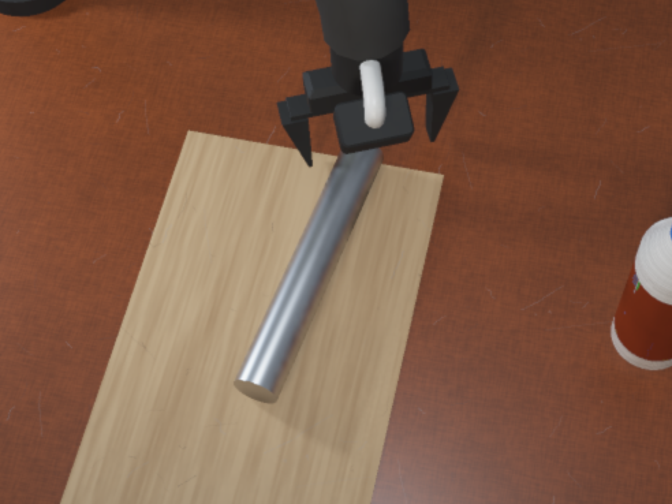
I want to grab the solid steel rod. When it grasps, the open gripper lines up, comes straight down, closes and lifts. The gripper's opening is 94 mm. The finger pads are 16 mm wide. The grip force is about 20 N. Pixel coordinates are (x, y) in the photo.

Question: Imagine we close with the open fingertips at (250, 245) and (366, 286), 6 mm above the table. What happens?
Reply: It's held firmly, and lifts cleanly.
